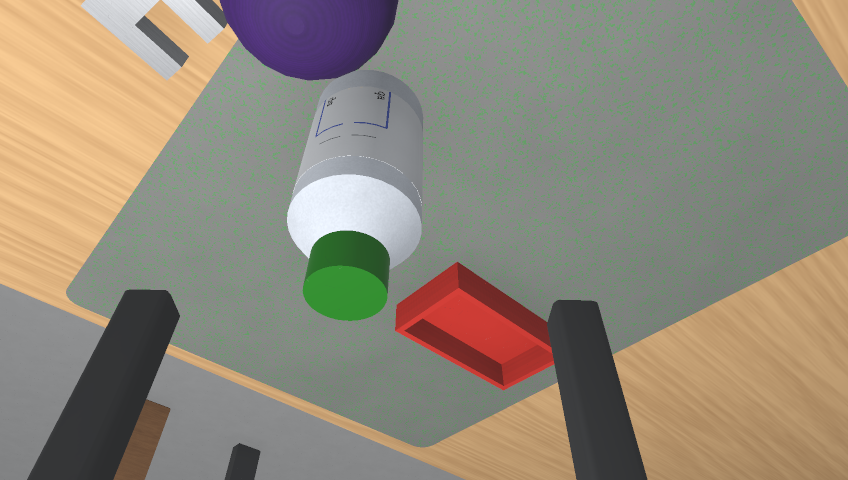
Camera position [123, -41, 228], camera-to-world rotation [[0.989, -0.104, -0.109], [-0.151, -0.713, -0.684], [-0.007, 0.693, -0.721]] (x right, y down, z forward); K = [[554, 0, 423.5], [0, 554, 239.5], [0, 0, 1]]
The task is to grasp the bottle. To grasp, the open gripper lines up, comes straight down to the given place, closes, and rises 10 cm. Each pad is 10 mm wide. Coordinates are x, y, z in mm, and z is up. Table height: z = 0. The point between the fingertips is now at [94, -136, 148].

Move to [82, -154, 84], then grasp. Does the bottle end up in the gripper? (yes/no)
no
